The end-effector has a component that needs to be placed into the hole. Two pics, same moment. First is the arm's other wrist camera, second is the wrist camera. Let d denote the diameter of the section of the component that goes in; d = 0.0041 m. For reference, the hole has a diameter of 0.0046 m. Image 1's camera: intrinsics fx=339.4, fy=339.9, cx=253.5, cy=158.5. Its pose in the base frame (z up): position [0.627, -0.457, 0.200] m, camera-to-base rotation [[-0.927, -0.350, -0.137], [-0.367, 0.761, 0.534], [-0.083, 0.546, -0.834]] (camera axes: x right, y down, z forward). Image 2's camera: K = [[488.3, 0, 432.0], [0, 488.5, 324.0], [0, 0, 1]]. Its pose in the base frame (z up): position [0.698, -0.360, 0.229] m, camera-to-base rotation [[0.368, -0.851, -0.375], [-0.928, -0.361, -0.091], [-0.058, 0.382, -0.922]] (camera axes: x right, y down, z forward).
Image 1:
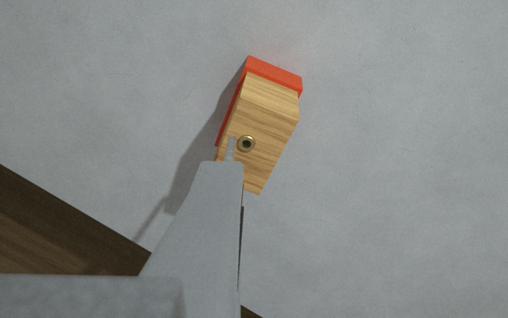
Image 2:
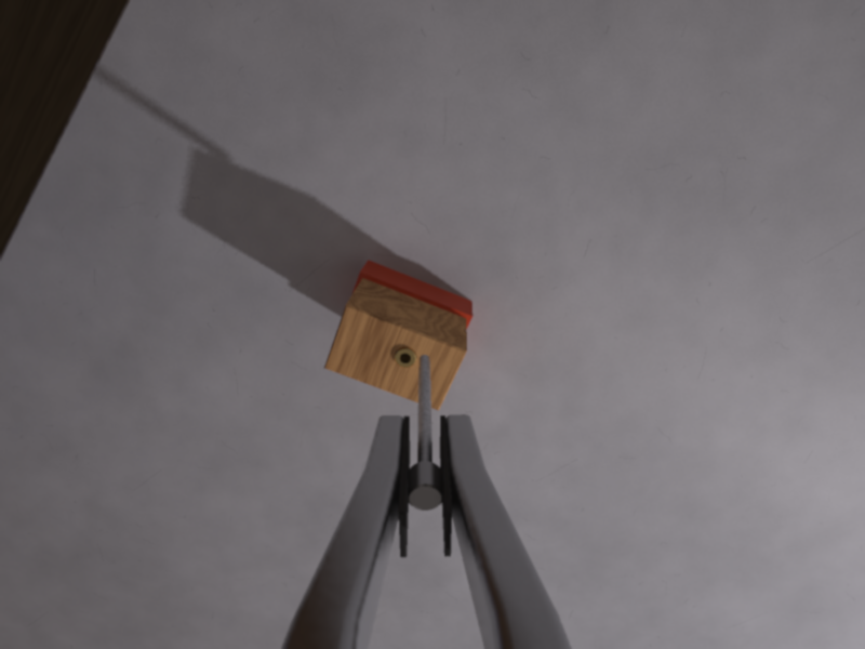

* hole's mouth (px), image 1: (246, 144)
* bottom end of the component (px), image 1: (232, 139)
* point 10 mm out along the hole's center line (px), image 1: (244, 155)
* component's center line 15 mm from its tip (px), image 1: (229, 155)
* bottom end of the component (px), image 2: (424, 359)
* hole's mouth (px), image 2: (405, 358)
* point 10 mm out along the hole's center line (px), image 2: (402, 370)
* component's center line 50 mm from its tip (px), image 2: (424, 450)
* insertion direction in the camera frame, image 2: [0.06, -0.38, 0.92]
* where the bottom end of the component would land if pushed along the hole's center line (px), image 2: (426, 347)
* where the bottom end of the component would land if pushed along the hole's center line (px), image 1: (235, 128)
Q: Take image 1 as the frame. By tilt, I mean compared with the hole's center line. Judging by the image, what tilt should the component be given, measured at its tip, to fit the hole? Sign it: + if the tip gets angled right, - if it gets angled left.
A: 2°
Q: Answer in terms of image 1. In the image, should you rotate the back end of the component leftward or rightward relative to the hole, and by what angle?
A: Leftward, 2°
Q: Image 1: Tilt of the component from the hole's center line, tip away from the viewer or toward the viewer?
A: away
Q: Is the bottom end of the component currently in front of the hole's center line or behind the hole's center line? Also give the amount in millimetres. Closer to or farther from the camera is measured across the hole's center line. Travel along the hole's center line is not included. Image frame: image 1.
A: in front, 7 mm
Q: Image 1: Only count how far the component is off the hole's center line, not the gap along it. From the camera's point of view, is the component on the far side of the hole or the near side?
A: The near side
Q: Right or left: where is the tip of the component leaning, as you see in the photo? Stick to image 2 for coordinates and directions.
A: left
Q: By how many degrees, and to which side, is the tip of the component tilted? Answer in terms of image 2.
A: 5° to the left
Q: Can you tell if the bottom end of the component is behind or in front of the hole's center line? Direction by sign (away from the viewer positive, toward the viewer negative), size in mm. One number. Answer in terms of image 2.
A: -7
